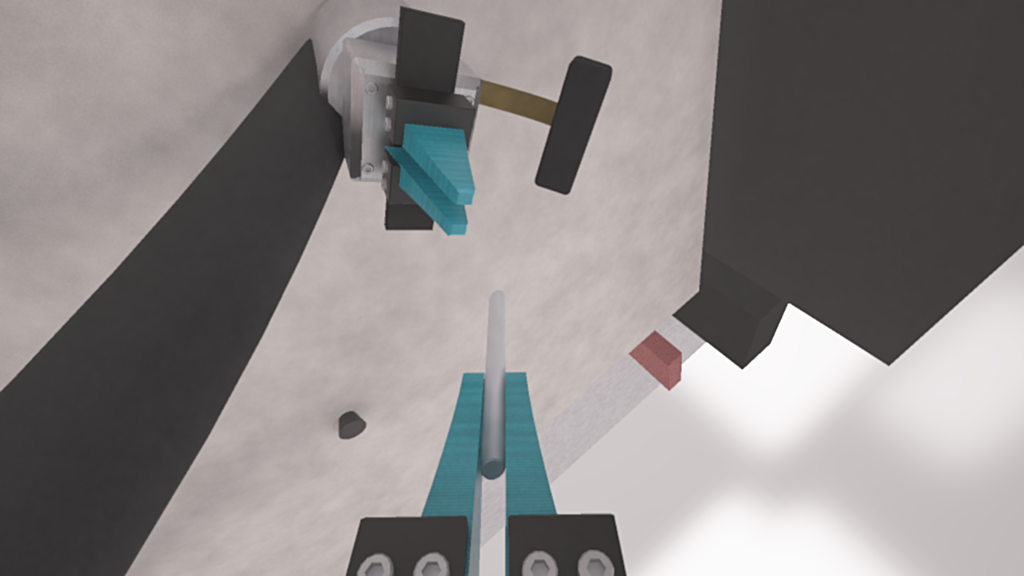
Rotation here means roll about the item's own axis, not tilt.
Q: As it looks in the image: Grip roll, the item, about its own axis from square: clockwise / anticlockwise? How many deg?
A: 10 deg clockwise

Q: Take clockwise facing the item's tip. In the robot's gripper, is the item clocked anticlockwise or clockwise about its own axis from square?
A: anticlockwise

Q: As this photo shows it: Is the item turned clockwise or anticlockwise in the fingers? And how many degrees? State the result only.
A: 10 deg clockwise

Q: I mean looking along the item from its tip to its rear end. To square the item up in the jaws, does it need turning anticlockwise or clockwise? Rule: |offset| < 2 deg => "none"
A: clockwise
